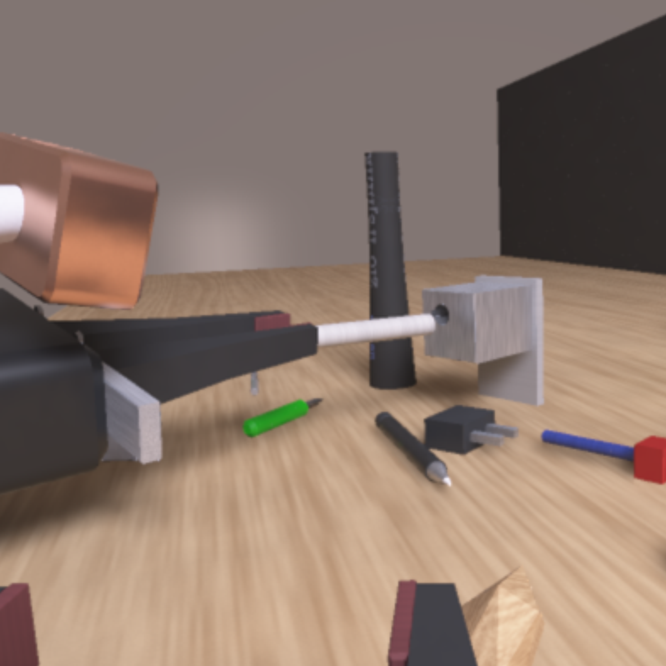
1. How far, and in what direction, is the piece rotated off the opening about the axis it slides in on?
10 degrees clockwise

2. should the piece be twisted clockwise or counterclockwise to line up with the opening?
counterclockwise

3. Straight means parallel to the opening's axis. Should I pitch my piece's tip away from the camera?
Yes.

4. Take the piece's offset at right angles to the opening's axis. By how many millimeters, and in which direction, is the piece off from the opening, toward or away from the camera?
2.5 mm toward the camera

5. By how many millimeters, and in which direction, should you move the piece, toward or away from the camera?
2.5 mm away from the camera

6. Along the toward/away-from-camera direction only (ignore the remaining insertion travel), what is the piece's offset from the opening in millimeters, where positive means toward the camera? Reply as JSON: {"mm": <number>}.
{"mm": 2.5}

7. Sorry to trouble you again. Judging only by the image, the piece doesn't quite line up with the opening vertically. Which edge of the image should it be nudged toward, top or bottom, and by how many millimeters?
Top, 3.4 mm

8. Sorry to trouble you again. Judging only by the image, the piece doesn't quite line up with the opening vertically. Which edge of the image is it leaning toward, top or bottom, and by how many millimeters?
Bottom, 3.4 mm

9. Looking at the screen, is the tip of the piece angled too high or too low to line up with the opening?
Too low
